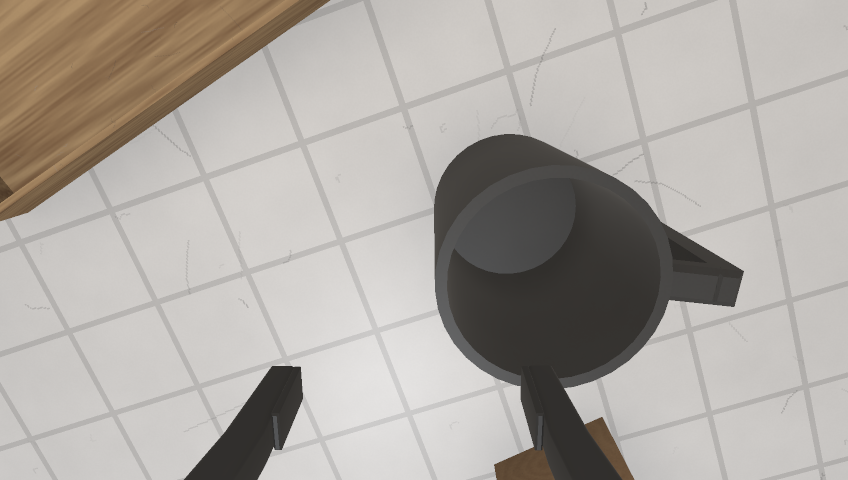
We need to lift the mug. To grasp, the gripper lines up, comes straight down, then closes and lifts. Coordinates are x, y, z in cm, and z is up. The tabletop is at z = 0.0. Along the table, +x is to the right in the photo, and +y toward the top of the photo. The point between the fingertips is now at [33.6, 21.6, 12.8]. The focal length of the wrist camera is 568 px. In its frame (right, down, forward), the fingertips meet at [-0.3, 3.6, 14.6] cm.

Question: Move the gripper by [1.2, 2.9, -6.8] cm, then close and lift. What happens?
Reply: It's held firmly, and lifts cleanly.
